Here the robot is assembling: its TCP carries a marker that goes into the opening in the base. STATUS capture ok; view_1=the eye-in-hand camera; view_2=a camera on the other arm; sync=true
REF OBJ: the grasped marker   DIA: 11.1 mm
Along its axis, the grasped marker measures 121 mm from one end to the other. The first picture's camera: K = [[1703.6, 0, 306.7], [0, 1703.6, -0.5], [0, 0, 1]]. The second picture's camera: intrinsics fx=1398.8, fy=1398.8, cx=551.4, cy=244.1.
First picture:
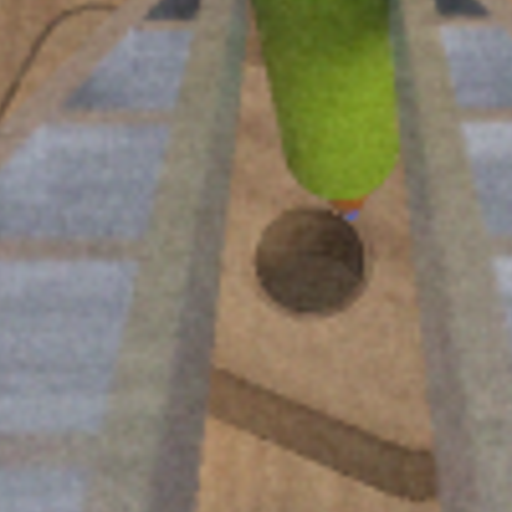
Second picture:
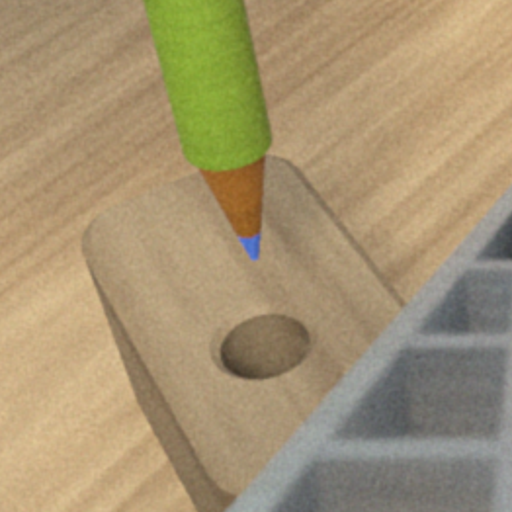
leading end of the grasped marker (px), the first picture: [350, 214]
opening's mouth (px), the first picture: [308, 255]
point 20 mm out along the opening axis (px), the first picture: [301, 200]
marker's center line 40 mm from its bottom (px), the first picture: [327, 48]
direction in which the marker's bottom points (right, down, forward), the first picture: [0.07, 0.47, 0.88]
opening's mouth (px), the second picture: [263, 339]
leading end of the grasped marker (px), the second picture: [254, 257]
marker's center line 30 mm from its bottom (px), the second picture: [209, 66]
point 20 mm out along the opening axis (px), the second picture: [236, 238]
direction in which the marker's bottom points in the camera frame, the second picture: [0.04, 0.76, 0.64]
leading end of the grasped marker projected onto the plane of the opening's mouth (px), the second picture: [281, 362]
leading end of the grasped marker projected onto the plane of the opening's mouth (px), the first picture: [353, 271]
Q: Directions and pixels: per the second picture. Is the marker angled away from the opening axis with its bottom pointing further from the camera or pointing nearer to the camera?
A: nearer
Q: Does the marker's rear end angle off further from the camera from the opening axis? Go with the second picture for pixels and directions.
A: yes
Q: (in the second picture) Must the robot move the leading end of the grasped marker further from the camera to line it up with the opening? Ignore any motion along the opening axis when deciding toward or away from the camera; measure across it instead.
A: yes
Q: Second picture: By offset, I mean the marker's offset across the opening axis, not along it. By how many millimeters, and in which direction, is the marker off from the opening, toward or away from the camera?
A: 5.3 mm toward the camera
